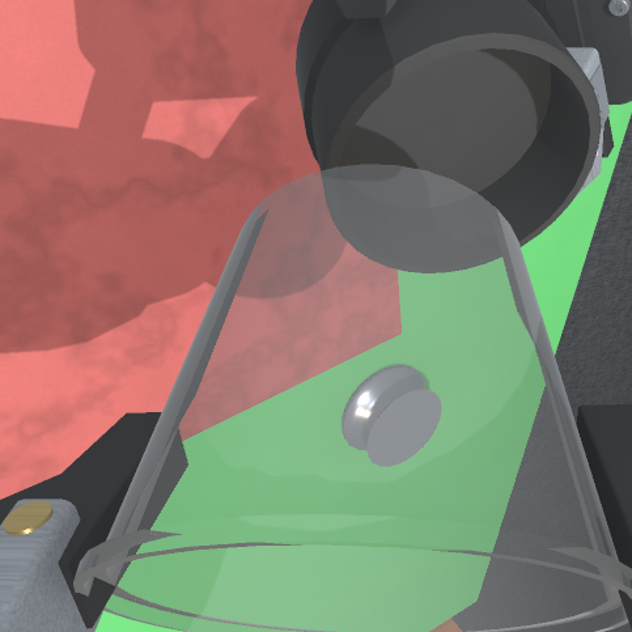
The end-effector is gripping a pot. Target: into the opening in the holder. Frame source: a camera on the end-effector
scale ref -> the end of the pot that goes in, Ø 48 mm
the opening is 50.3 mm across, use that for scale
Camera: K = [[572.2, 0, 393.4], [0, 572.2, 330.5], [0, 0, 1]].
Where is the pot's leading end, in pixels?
[379, 278]

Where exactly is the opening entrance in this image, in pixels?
[464, 177]

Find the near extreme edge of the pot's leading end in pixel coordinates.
[328, 168]

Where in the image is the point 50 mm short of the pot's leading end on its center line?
[363, 595]

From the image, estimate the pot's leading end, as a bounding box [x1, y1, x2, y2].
[236, 164, 521, 355]

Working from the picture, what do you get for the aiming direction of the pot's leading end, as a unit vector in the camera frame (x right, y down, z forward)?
[0.02, -0.81, 0.58]

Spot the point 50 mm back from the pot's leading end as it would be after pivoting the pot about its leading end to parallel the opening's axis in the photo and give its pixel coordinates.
[454, 584]

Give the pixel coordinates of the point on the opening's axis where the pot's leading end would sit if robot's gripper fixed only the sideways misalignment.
[497, 255]

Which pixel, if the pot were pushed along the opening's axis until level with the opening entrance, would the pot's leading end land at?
[359, 196]

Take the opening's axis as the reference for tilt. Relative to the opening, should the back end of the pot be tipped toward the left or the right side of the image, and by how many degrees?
Toward the right side, 13 degrees

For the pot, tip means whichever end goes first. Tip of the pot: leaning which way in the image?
Right
